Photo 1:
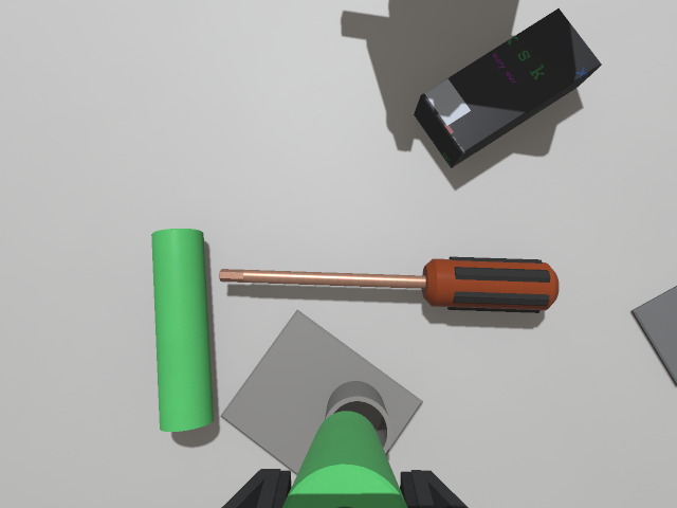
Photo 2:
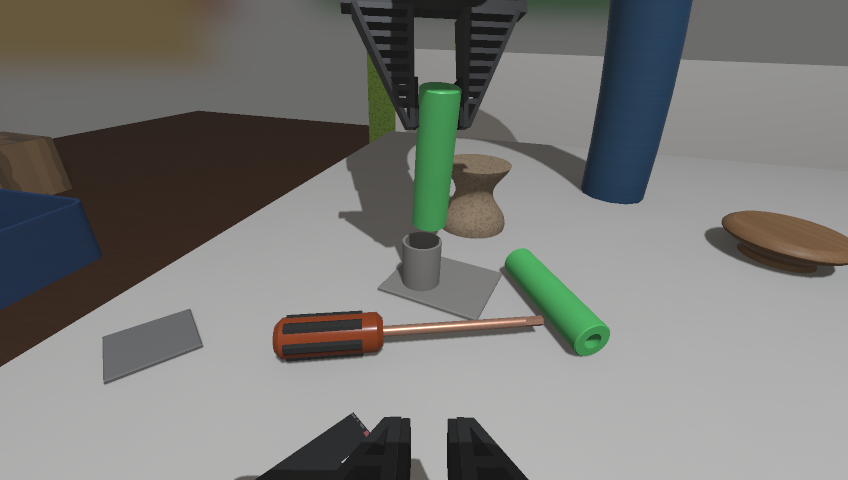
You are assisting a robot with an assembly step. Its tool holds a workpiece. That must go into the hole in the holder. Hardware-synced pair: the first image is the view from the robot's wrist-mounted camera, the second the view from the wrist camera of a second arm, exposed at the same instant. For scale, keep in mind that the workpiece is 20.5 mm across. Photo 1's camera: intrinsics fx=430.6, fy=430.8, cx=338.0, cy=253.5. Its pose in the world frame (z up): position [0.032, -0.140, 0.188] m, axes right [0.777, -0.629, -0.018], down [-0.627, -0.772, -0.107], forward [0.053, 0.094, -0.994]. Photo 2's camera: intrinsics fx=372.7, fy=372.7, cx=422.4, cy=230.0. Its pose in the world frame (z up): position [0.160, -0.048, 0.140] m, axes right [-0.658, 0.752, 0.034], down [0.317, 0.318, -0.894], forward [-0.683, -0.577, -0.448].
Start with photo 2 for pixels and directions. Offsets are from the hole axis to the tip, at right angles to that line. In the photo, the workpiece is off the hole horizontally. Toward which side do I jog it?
The left side

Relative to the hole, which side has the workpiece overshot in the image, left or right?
Right

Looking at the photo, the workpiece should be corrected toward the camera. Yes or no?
Yes

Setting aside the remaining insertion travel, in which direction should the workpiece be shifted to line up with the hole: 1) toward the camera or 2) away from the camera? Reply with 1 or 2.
1

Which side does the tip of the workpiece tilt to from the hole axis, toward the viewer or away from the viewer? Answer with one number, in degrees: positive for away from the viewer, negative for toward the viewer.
8

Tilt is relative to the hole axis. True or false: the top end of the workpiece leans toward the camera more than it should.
True

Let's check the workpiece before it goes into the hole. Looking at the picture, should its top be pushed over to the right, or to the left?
Left
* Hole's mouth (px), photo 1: (357, 432)
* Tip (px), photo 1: (346, 444)
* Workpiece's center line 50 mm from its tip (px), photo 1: (345, 488)
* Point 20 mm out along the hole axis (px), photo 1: (359, 452)
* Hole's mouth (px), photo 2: (422, 240)
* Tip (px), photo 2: (429, 221)
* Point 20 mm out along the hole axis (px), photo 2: (423, 210)
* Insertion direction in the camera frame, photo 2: [-0.03, 0.89, 0.45]
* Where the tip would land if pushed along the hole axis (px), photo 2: (428, 240)
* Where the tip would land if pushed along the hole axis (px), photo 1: (346, 432)
